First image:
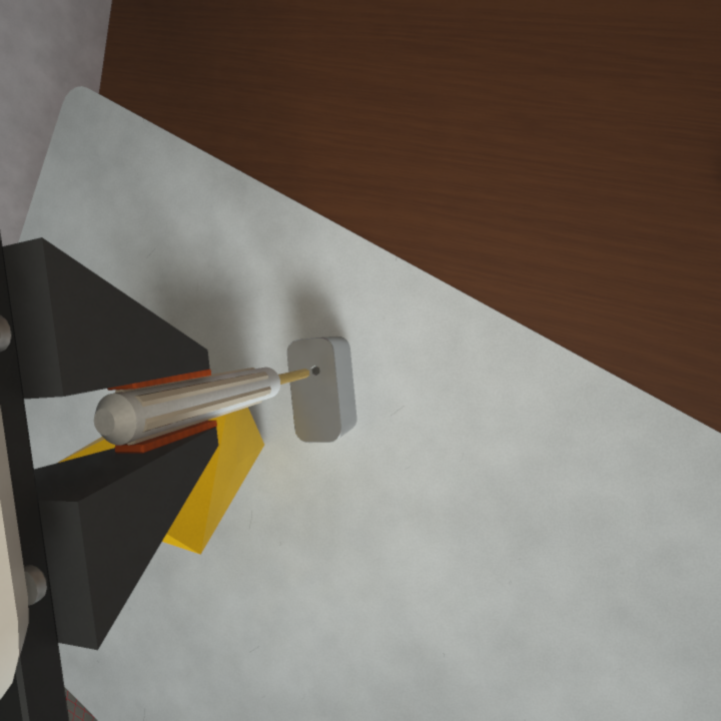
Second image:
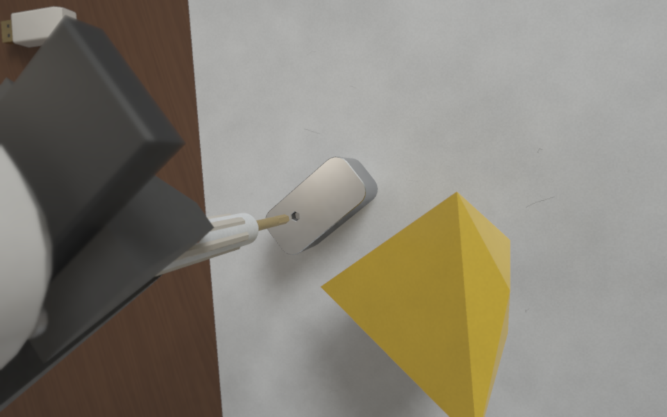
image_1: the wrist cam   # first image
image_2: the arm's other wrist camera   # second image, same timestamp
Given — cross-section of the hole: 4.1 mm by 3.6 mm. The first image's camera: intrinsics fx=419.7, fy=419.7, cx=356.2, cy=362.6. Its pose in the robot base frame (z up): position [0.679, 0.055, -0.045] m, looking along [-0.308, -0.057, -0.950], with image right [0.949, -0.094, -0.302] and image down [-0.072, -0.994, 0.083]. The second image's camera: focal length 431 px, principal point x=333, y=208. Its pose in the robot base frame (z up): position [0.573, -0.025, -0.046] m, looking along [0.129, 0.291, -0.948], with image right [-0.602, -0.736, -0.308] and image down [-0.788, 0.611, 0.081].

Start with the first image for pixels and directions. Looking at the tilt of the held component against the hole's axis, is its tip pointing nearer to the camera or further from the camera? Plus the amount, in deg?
0 deg
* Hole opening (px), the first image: x=315, y=370
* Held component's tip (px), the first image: x=306, y=373
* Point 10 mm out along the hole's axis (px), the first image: x=306, y=373
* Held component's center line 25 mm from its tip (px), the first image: x=277, y=379
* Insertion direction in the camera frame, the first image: [0.30, -0.08, 0.95]
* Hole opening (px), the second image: x=295, y=216
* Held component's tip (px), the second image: x=285, y=218
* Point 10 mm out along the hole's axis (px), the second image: x=285, y=218
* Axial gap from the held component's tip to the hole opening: 10 mm
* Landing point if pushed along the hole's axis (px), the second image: x=295, y=216
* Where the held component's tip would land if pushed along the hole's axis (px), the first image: x=315, y=370
